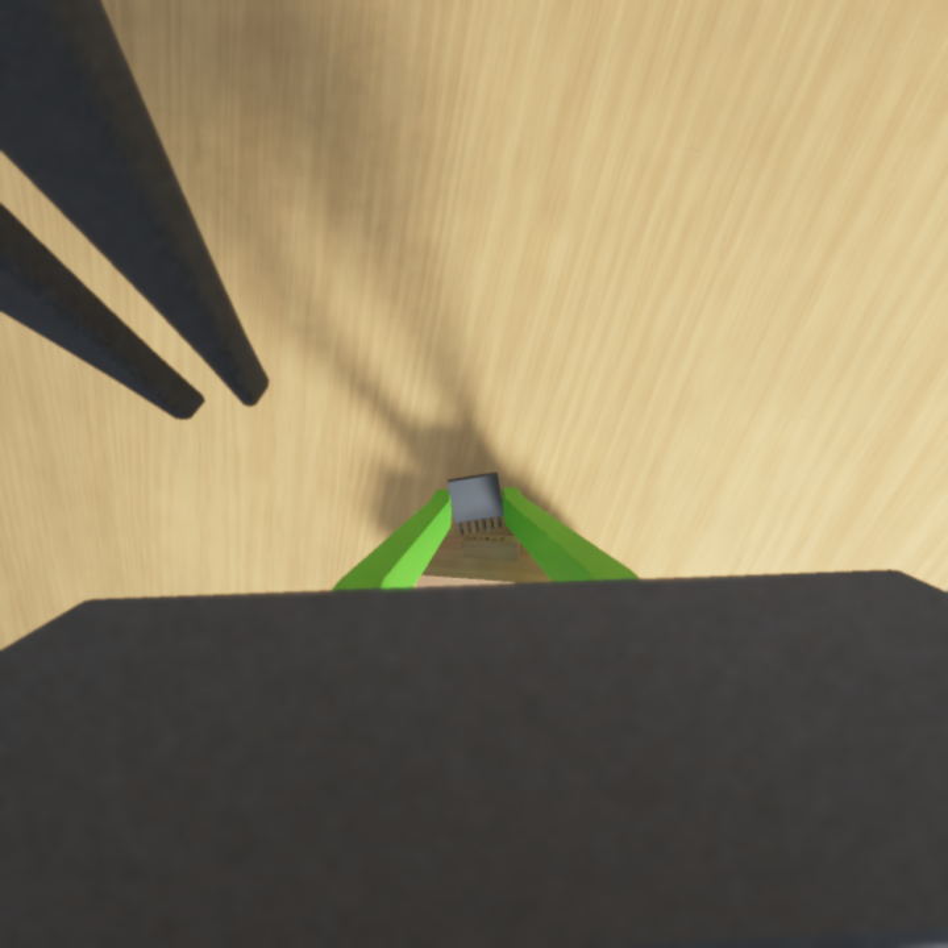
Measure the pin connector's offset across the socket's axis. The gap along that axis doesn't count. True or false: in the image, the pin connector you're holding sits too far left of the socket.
True
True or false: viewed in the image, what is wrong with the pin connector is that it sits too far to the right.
False
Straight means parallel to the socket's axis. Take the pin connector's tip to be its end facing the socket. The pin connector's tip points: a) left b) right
b
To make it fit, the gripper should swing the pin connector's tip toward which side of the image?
Left
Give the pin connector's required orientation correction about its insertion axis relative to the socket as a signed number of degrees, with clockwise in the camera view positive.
15°
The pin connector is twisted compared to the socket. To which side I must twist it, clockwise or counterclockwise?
Clockwise
